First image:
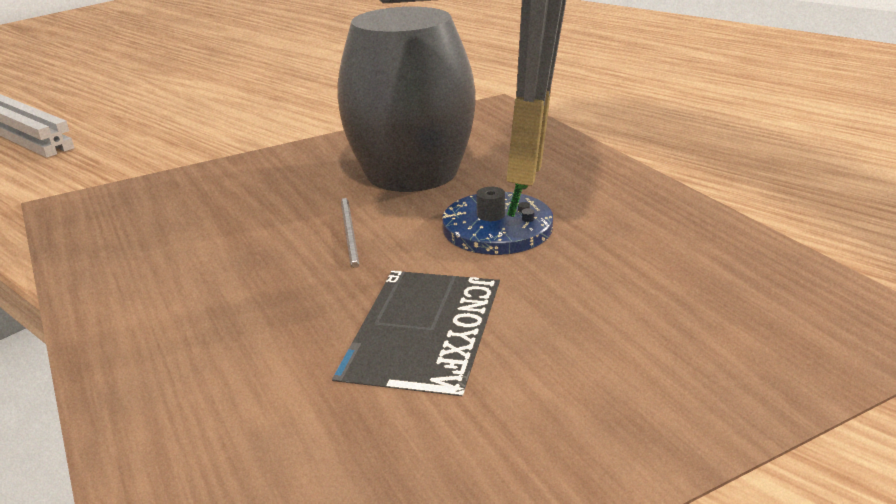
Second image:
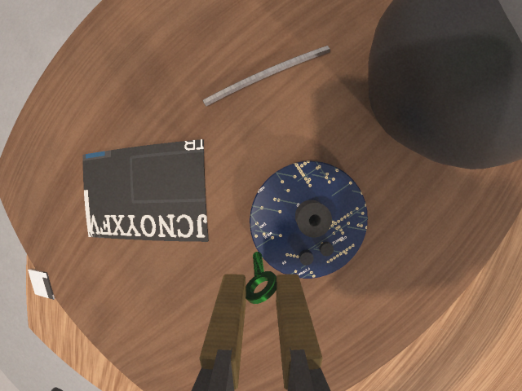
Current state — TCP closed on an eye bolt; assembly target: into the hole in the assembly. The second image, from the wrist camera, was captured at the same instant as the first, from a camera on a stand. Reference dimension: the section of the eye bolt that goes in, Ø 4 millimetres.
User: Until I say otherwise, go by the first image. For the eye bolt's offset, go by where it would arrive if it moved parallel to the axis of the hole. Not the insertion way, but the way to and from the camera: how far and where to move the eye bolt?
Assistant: 27.3 mm farther from the camera
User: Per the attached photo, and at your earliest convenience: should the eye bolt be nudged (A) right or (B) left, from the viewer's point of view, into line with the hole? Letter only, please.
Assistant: B
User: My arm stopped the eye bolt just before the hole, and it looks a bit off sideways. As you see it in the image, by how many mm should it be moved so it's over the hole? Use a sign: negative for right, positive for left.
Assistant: +10.0 mm
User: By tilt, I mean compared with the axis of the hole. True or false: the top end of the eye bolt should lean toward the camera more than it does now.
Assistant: True
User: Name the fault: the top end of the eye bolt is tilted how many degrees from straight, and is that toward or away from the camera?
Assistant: 5 degrees away from the camera
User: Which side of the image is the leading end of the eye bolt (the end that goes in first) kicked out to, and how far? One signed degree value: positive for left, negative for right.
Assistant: 16°
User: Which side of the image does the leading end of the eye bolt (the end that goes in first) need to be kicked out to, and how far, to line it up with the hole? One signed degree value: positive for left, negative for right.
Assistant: -16°
